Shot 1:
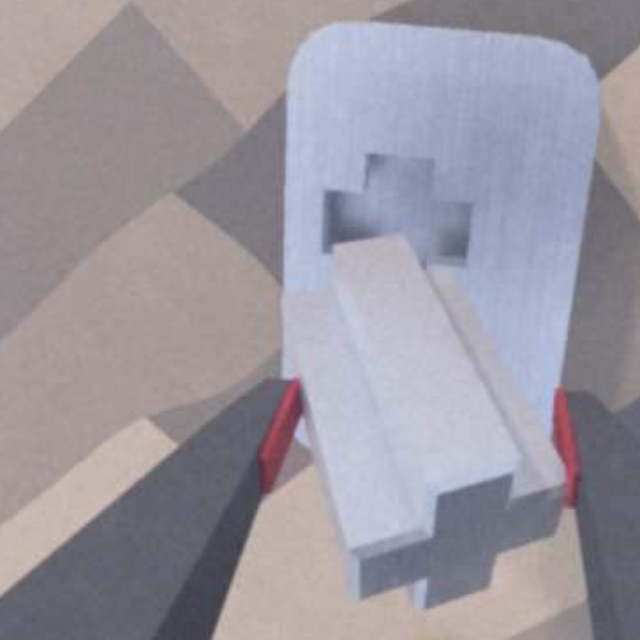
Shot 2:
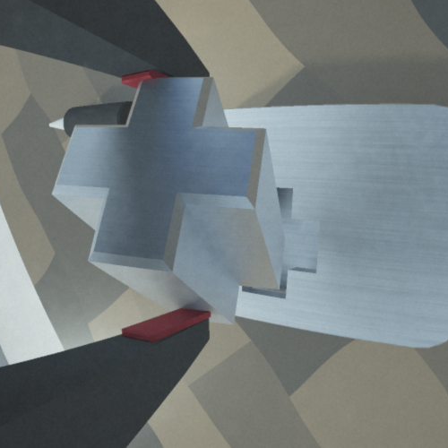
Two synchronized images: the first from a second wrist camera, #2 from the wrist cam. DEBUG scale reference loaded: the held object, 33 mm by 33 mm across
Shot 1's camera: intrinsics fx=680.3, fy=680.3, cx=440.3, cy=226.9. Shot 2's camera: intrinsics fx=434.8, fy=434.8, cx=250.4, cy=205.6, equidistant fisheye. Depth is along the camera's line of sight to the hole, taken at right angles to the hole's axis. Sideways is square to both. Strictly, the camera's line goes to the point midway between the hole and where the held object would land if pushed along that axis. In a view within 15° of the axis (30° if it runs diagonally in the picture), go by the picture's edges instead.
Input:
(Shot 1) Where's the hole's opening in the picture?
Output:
[396, 229]
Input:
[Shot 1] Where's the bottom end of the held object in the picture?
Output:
[366, 301]
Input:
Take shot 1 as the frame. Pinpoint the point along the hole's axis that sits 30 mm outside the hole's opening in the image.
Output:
[379, 271]
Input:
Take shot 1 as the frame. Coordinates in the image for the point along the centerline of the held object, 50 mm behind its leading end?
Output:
[458, 530]
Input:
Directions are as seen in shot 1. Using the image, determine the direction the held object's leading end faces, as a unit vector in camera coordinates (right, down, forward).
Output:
[-0.35, -0.57, 0.74]
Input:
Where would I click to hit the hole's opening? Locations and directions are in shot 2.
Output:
[266, 241]
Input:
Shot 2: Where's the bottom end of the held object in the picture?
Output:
[218, 259]
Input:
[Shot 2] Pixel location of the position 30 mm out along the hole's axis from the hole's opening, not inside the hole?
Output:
[217, 249]
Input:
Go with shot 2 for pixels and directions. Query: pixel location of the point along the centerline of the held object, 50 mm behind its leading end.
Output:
[155, 165]
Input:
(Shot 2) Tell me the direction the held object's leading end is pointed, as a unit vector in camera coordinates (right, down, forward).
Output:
[0.13, 0.40, 0.91]
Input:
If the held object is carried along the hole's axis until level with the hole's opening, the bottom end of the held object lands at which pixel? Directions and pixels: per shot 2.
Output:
[278, 248]
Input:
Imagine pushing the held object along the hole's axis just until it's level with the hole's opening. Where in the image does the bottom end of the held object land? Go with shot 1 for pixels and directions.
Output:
[388, 245]
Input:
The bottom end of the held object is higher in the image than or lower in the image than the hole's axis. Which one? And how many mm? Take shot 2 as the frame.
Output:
Lower, 2.7 mm
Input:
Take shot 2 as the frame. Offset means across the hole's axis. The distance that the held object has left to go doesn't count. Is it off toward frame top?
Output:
No
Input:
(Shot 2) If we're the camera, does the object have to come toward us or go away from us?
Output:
away from us
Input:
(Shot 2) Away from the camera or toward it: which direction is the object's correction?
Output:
Away from the camera.
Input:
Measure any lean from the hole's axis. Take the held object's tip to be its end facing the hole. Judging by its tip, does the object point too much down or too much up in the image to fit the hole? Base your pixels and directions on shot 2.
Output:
down
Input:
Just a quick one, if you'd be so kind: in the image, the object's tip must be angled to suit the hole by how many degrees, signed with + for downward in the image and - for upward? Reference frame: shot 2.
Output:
-18.9°
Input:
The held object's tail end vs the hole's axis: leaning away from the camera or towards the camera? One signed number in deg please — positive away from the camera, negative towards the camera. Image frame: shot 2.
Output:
-24.6
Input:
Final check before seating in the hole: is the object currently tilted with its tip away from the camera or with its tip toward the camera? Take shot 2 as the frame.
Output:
It is tilted with its tip 24.6° away from the camera.
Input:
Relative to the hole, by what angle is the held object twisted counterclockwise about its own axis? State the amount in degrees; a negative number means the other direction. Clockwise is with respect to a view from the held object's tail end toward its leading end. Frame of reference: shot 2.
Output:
3.7
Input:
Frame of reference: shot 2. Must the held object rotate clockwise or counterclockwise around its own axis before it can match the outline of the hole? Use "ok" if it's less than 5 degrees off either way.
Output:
ok
